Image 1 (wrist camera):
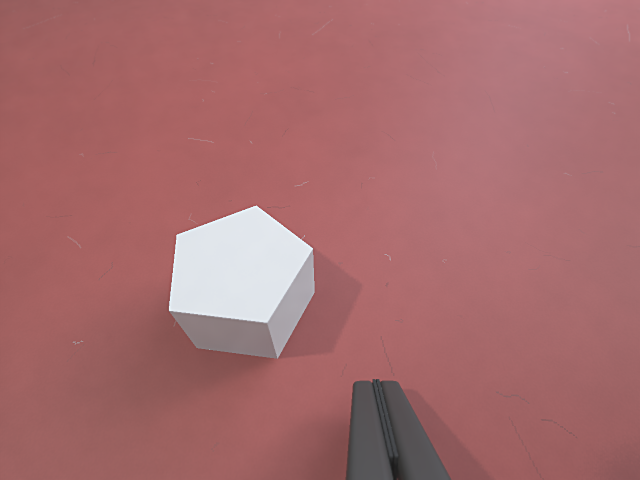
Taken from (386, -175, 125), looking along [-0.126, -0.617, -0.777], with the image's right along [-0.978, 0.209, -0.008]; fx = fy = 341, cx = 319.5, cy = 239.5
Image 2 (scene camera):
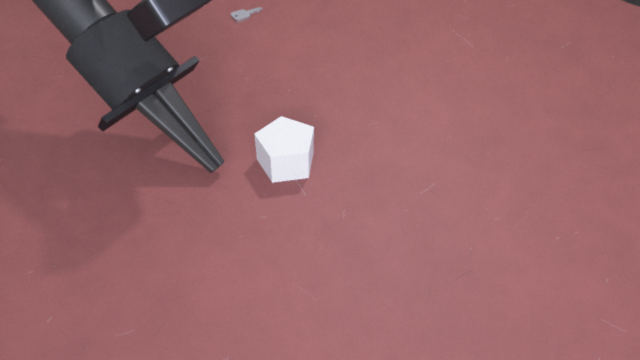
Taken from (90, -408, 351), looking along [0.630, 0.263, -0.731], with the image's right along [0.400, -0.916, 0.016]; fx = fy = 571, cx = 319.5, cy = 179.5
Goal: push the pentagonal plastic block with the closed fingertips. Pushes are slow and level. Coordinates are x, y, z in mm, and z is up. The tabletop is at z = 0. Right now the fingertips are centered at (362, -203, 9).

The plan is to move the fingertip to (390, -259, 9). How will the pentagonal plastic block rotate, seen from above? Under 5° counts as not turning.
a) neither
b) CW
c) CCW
c
